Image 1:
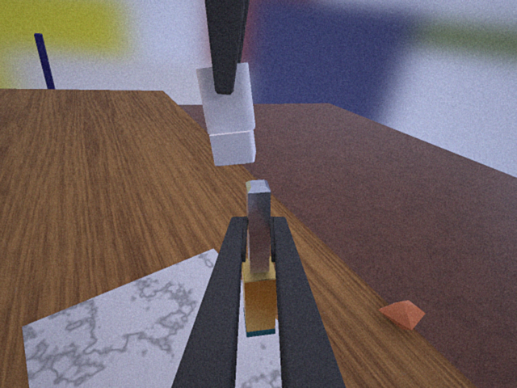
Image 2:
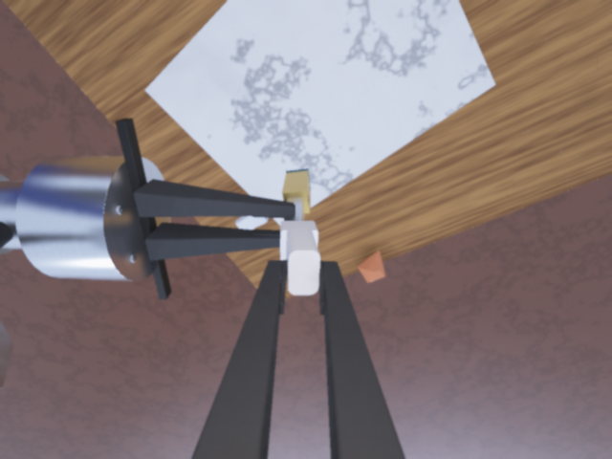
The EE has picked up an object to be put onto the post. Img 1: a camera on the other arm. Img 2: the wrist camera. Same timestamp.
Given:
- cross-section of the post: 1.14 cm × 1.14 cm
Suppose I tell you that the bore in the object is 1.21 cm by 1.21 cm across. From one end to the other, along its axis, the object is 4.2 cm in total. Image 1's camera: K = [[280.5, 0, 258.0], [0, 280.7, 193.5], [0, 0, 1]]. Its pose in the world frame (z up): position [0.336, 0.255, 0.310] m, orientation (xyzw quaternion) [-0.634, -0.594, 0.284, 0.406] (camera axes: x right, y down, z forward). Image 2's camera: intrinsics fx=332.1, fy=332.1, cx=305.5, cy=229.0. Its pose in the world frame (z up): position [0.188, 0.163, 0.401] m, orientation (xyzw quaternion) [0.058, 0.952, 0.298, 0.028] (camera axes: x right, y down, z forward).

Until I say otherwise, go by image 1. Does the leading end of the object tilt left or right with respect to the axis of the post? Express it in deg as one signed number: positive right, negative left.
6

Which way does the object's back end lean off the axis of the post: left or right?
left

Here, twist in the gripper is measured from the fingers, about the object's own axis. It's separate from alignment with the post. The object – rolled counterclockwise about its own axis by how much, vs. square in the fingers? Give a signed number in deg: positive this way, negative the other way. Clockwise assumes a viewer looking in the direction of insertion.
-1

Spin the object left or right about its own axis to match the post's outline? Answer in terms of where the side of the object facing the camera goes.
right

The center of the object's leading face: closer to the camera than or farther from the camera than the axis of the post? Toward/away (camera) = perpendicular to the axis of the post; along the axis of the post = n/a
farther

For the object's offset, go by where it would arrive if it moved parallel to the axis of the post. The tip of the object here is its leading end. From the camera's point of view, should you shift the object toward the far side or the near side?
The near side

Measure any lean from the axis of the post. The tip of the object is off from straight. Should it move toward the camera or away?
away

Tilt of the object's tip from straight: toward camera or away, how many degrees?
Toward, 6°

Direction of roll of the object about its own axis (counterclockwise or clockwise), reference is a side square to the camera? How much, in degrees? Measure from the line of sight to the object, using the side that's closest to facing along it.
9° clockwise

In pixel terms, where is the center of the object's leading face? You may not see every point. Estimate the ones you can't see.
[236, 158]

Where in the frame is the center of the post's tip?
[257, 183]

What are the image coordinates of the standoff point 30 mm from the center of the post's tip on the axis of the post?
[257, 124]

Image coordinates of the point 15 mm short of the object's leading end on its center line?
[231, 128]

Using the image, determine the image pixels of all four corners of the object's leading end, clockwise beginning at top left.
[220, 154], [256, 151], [254, 162], [214, 166]

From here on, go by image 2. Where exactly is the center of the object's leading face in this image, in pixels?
[297, 236]

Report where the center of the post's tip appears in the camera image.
[292, 242]

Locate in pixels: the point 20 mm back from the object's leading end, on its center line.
[300, 251]

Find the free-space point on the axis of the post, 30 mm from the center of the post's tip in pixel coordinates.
[289, 270]

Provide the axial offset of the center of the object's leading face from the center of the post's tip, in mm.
12.1

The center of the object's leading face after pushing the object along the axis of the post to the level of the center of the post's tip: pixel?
[298, 226]

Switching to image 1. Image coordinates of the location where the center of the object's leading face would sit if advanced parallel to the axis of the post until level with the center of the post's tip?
[237, 180]
